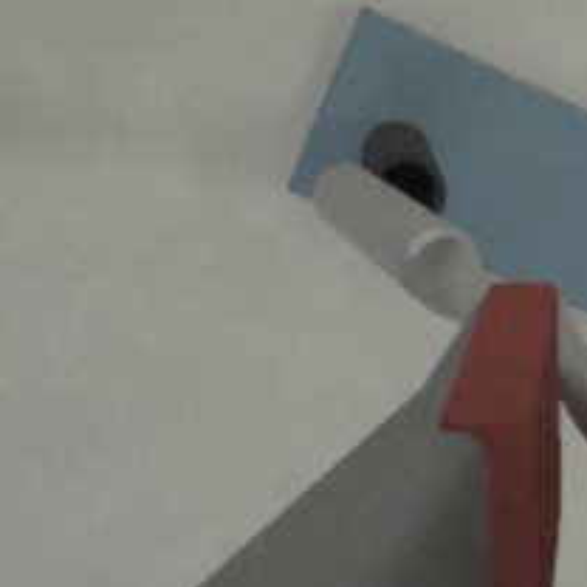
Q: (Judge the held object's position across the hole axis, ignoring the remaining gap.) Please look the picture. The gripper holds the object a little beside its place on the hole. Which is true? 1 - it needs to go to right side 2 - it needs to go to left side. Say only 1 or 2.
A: 1

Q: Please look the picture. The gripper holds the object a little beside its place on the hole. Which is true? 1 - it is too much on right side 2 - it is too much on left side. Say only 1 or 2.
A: 2

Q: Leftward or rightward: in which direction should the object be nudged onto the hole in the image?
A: Rightward

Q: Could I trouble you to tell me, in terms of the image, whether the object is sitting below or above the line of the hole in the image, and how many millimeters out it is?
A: Above, 1.8 mm

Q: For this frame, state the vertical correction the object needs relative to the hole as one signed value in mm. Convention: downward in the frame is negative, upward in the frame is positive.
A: -1.8 mm

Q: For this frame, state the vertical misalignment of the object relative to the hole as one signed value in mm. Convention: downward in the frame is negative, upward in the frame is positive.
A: +1.8 mm

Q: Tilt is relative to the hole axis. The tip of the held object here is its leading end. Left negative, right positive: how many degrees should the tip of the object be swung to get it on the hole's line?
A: 15°
